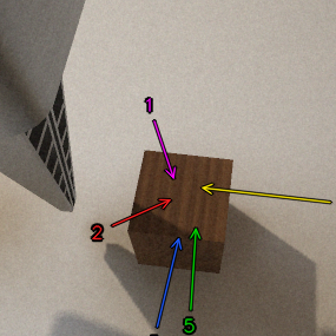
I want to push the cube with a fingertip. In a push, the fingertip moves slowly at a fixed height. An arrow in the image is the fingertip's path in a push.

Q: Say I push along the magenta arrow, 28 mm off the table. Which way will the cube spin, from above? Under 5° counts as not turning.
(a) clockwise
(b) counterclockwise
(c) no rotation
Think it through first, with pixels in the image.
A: The push goes from (154, 120) to (173, 177).
In the image, it goes mostly down.
The center of mass is at (183, 214). Projected to the push's height, it's at (183, 205).
The push's line passes through the center of mass.
Pushing down, through the center of mass, slides it with almost no turn.
Answer: c
